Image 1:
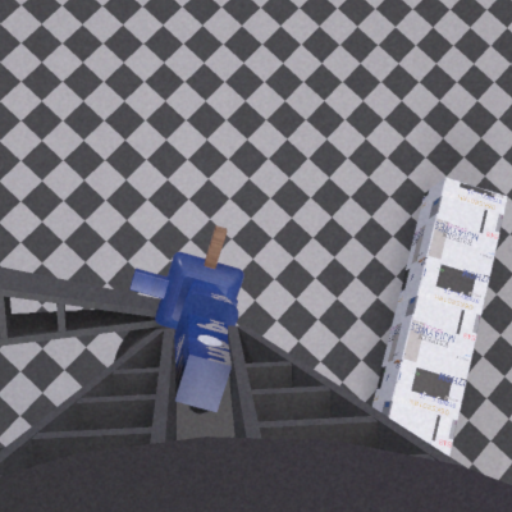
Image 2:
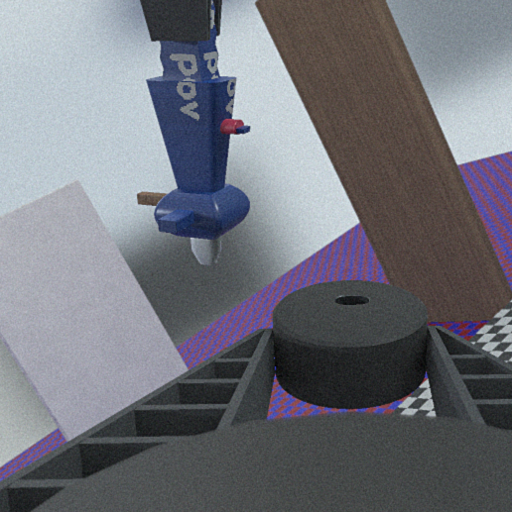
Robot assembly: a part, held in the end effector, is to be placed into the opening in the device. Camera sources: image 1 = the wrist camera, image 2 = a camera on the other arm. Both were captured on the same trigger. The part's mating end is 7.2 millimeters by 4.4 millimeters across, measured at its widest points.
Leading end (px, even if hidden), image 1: (198,280)
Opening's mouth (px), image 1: (199,399)
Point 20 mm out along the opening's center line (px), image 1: (201,433)
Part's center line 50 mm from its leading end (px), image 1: (202,355)
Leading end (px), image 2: (207,263)
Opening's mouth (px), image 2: (352,299)
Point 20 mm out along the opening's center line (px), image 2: (351,220)
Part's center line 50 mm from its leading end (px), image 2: (188,42)
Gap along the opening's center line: 9.5 mm
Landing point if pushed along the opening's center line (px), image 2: (211,300)
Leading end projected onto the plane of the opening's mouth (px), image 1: (198,269)
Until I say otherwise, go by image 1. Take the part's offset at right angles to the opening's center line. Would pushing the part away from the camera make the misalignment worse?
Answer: No
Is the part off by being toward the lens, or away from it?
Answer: Toward the lens, 33.9 mm.
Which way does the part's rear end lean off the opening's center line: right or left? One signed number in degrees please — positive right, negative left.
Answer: 0
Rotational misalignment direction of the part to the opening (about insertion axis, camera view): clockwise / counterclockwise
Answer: clockwise
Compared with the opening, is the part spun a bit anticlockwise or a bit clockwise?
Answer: clockwise
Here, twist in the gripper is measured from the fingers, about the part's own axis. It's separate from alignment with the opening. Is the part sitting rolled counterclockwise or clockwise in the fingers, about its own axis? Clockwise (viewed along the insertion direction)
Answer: Clockwise
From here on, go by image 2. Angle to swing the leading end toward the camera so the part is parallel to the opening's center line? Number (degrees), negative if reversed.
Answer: 0
